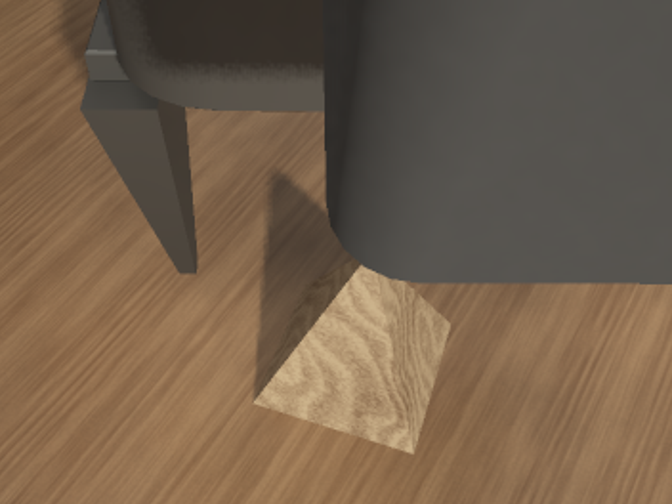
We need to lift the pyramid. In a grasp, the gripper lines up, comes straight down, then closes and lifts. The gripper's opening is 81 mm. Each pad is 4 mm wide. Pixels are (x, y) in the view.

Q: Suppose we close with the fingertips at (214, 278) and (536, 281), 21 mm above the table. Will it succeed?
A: No
